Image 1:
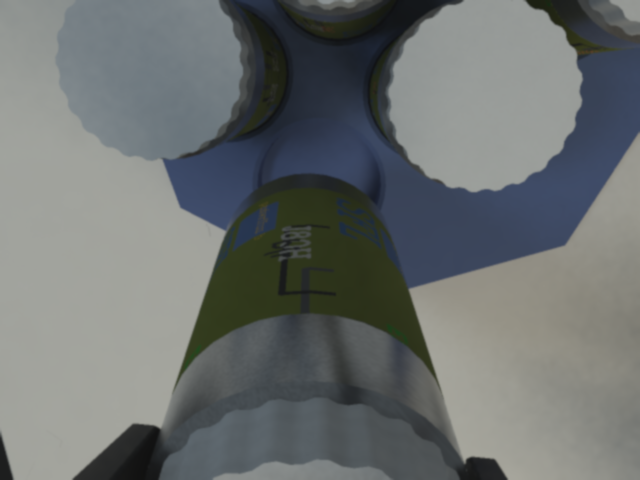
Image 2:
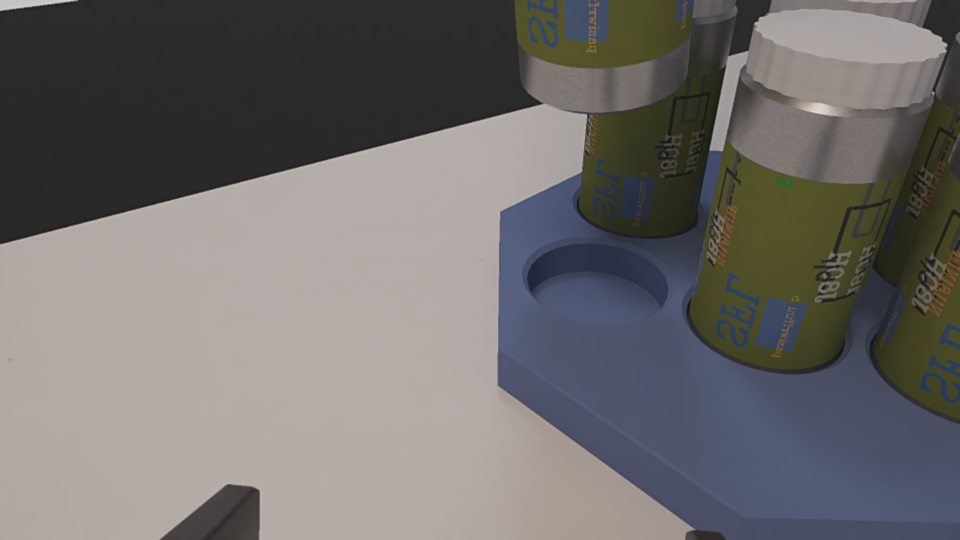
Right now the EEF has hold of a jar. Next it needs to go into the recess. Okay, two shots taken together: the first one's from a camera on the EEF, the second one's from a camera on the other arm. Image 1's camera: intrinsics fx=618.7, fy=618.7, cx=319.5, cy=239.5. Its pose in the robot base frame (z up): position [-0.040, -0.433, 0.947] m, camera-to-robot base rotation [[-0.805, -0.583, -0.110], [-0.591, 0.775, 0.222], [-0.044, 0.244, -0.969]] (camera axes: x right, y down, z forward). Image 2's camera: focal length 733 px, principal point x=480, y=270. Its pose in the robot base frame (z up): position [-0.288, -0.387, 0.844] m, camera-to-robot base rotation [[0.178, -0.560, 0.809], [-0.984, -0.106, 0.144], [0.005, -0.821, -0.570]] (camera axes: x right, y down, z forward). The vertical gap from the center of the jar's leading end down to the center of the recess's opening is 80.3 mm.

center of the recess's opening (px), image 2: x=597, y=277
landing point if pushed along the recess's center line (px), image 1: x=319, y=203
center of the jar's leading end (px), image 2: x=602, y=75
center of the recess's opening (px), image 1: x=318, y=185
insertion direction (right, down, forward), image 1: [0.04, -0.24, 0.97]
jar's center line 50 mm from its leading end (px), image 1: x=307, y=338

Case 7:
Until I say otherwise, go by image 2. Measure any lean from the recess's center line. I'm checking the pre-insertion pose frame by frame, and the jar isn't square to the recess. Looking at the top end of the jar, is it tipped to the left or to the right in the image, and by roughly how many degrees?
To the left, about 5°
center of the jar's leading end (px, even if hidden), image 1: x=308, y=251
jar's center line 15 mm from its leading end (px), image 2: x=602, y=30
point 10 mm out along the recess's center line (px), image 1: x=317, y=189

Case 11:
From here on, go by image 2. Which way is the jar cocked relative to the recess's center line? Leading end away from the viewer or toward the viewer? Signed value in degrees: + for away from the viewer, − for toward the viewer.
8

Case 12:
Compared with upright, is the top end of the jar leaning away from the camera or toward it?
toward
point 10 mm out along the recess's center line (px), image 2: x=600, y=255
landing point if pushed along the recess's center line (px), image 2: x=581, y=282

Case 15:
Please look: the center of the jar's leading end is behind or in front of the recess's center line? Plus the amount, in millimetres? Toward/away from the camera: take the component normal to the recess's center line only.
in front, 4.9 mm
